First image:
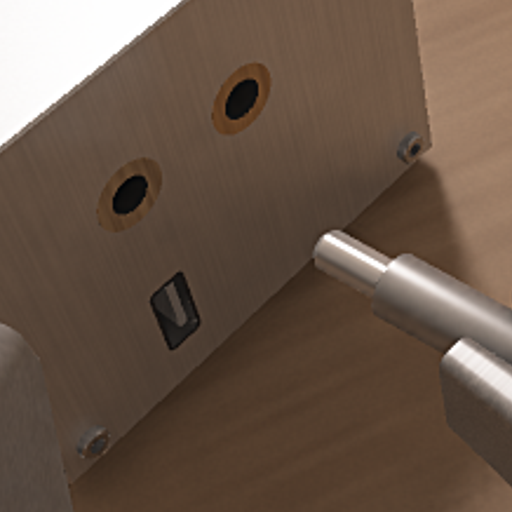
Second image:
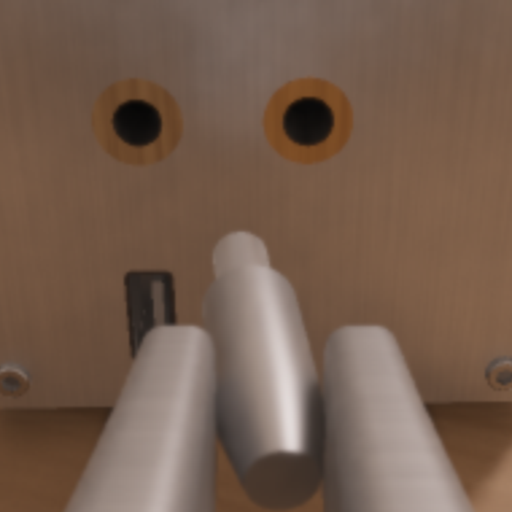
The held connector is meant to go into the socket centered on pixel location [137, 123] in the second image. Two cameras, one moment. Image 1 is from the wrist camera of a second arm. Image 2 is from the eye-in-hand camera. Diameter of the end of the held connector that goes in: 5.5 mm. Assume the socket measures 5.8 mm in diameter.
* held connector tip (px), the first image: [323, 246]
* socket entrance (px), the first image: [129, 195]
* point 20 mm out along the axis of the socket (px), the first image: [245, 276]
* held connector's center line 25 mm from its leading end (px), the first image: [485, 336]
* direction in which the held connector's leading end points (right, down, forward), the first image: [-0.84, -0.46, 0.30]
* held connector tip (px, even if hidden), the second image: [239, 252]
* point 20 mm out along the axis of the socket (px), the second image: [120, 196]
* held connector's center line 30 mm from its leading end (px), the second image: [273, 431]
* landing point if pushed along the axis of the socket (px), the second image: [239, 170]
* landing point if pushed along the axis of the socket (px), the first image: [206, 167]

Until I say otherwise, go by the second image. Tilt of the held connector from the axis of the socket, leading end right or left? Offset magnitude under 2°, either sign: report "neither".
left

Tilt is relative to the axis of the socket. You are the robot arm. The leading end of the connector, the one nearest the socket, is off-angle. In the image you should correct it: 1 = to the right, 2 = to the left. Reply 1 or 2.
1

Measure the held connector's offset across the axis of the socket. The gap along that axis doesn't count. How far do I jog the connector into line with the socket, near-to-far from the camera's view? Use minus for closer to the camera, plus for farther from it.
-4.2 mm

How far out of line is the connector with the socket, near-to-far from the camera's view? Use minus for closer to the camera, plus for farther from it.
+4.2 mm

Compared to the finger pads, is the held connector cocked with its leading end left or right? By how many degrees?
left, 6°

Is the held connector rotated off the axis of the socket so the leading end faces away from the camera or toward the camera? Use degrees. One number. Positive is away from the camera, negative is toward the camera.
1
